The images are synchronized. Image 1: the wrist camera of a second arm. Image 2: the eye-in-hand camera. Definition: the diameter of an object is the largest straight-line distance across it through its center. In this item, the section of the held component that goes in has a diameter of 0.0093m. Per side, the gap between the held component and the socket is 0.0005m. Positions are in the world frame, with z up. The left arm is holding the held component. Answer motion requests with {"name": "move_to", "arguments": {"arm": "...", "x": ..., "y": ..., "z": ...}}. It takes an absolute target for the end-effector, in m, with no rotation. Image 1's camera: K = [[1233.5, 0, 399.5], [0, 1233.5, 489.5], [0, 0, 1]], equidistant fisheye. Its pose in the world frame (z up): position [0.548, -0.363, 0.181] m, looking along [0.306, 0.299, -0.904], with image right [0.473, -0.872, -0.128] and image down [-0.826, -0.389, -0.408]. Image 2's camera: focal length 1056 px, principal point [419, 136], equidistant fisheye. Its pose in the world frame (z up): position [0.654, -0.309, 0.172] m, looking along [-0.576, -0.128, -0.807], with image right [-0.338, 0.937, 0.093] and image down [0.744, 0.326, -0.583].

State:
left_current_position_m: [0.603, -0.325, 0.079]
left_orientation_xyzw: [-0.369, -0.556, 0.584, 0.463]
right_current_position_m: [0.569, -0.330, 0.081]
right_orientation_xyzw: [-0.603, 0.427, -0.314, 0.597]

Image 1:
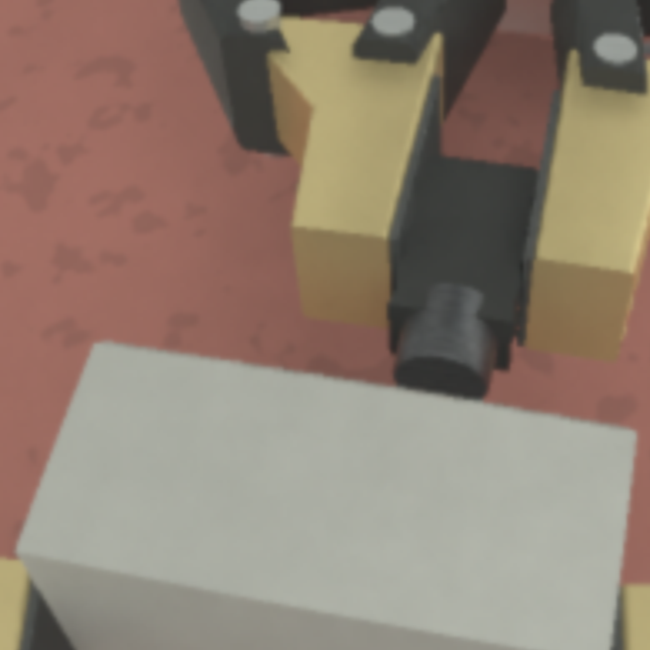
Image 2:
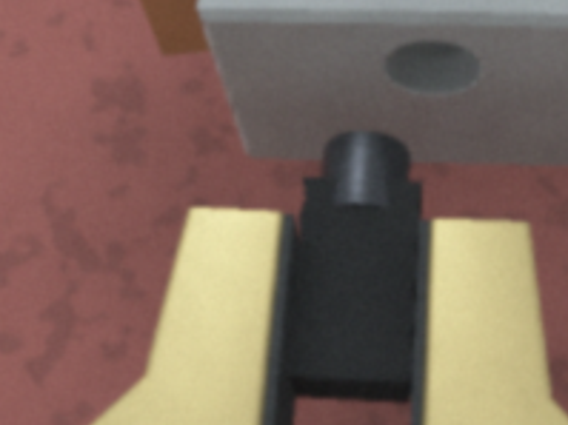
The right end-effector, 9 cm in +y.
{"name": "move_to", "arguments": {"arm": "right", "x": 0.569, "y": -0.240, "z": 0.081}}
